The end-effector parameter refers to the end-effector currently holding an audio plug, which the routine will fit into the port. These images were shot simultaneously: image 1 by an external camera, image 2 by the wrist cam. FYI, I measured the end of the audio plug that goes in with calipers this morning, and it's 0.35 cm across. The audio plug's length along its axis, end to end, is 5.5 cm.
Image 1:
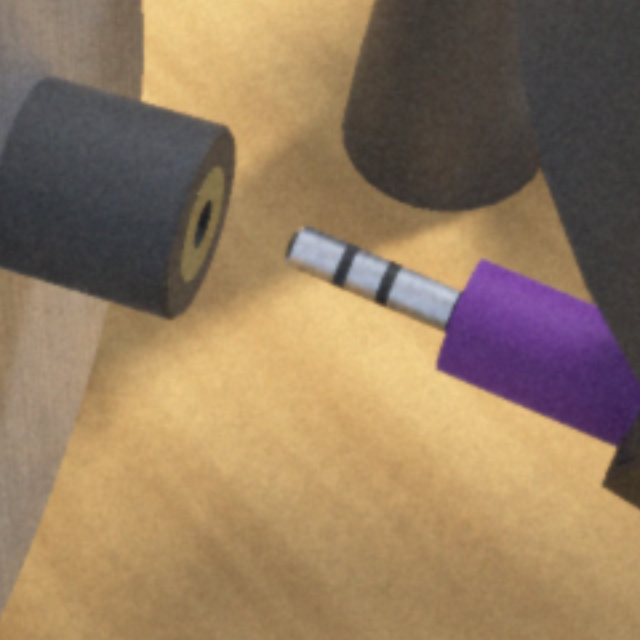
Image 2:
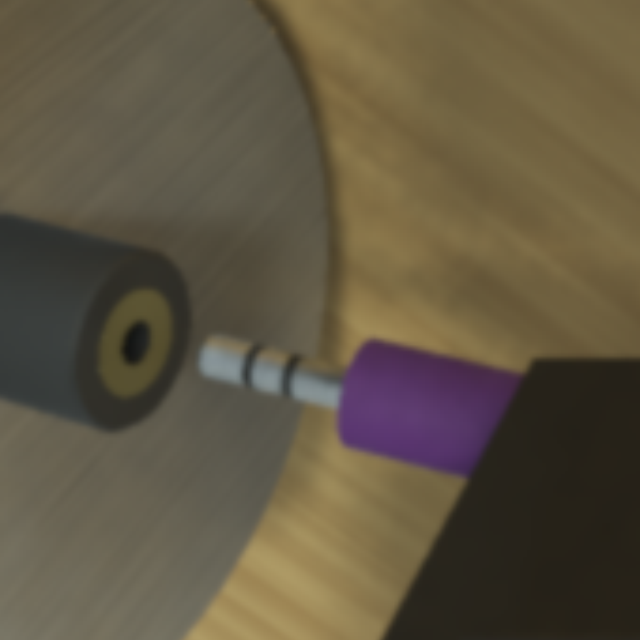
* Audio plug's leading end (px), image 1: (291, 243)
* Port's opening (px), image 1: (202, 224)
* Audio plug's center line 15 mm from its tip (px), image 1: (471, 319)
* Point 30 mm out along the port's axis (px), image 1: (577, 335)
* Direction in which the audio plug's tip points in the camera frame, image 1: [-0.89, -0.37, 0.27]
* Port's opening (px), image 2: (136, 342)
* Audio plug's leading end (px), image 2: (205, 353)
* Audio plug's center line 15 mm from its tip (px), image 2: (373, 395)
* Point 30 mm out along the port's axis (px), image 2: (451, 433)
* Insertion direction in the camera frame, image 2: [-0.92, -0.25, 0.31]
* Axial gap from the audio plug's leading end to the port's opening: 7 mm
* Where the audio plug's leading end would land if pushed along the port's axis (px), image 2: (135, 333)
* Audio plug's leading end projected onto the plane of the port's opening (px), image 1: (206, 218)
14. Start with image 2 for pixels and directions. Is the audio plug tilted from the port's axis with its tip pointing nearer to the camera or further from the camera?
Nearer
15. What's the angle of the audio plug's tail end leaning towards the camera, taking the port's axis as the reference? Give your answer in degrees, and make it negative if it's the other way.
-7
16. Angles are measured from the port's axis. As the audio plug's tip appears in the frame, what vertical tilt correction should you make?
Tip tilted up
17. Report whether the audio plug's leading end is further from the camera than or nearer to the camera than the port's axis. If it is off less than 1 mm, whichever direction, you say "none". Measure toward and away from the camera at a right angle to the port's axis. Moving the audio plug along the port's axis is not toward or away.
none
